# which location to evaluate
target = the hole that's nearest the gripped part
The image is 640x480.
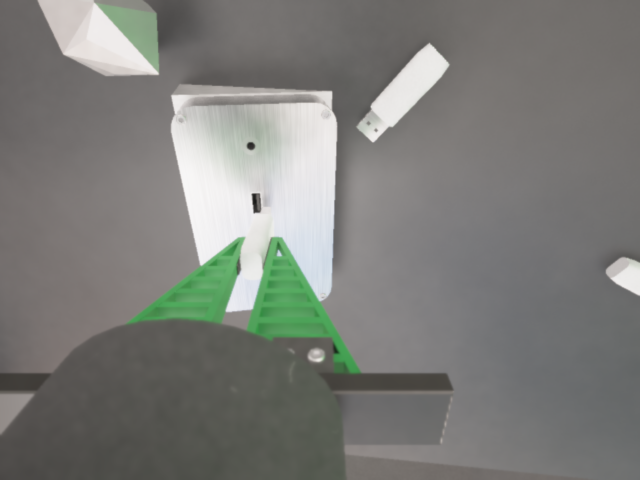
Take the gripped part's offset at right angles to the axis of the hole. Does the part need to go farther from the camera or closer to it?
Closer to the camera, by 5 mm.

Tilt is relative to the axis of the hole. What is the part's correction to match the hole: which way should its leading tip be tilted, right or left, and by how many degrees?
Left, 9 degrees

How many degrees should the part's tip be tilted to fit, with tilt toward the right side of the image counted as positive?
-9°

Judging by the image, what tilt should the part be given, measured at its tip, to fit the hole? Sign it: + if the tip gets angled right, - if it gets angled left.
-9°

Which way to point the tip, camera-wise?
Toward the camera.

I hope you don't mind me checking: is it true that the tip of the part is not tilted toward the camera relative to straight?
Yes

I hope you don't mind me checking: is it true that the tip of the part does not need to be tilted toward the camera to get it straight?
No

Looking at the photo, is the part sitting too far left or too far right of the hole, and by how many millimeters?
Too far right, 5 mm

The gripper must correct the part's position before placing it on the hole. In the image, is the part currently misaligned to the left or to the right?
To the right
